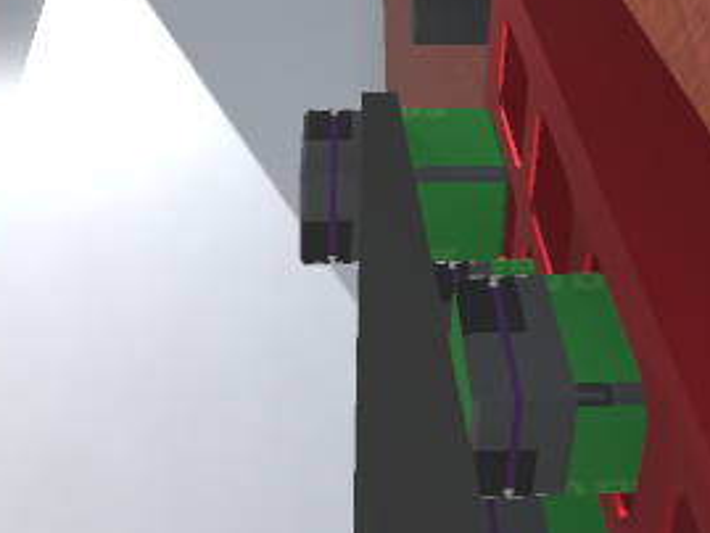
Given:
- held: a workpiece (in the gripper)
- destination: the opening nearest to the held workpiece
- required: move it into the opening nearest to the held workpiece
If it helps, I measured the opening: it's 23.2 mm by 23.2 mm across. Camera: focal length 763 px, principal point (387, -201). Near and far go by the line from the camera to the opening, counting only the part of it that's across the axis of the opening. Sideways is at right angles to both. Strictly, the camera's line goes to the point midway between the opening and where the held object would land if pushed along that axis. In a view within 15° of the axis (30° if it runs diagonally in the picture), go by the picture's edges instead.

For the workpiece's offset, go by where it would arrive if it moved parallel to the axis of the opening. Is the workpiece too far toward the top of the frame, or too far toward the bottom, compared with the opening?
Too far toward the top
